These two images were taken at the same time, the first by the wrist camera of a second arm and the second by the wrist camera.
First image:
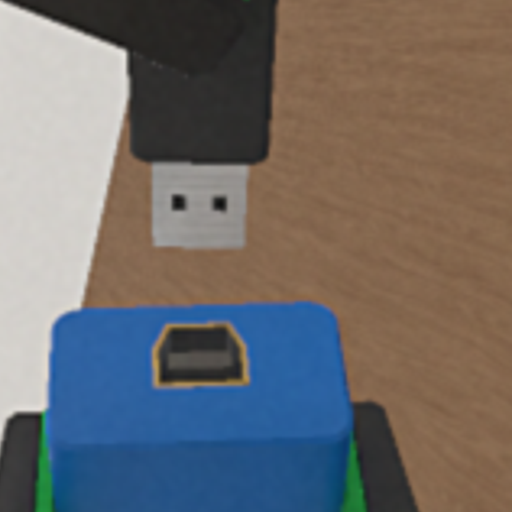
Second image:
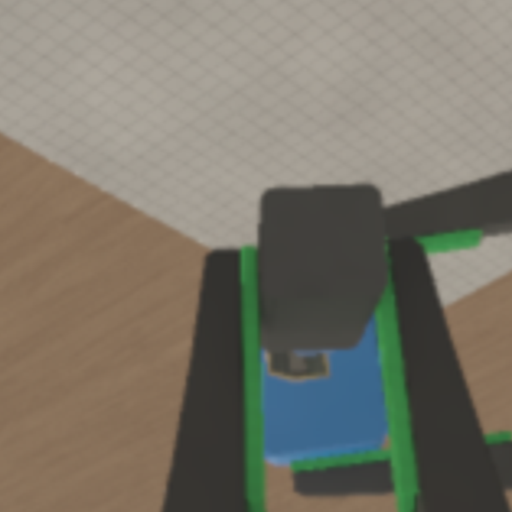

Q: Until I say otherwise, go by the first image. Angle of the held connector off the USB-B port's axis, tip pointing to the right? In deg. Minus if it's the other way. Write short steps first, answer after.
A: Tip at (199, 220)
10 mm back along its center line: (200, 137)
If it were straight, that would be at (199, 131)
The difference has a component of 1.3 px to the right
At about 11.7 px/mm, that's 1.3 / 11.7 = 0.1 mm
Its rear end leans asin(0.1 / 10) = 1° that way, so its tip points to the left
Answer: -1
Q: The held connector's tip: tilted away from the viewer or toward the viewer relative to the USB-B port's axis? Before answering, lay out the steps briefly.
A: Tip at (199, 220)
10 mm back along its center line: (200, 137)
If it were straight, that would be at (199, 131)
The difference has a component of 5.4 px toward the viewer
At about 6.99 px/mm, that's 5.4 / 6.99 = 0.8 mm
Its rear end leans asin(0.8 / 10) = 5° that way, so its tip points away from the viewer
Answer: away
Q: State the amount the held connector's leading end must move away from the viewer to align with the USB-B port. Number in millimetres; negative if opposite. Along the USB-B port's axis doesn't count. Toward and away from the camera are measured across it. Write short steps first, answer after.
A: Tip at (199, 220), USB-B port at (199, 354)
Gap along the axis ≈ 19.3 mm
Pushed straight in, it lands at (199, 366)
Its miss has a component of 12.2 px toward the viewer
Scale that way ≈ 7.18 px/mm
Offset = 12.2 / 7.18 = 1.7 mm
Answer: +1.7
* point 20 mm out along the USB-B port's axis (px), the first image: (199, 202)
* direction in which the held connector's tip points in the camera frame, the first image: [0.02, 0.71, 0.71]
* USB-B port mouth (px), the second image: (295, 348)
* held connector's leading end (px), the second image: (303, 324)
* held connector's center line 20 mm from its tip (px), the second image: (311, 292)
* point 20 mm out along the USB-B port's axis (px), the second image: (290, 324)
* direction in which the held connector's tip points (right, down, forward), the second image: [-0.03, 0.38, 0.92]
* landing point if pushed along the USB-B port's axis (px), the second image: (307, 347)
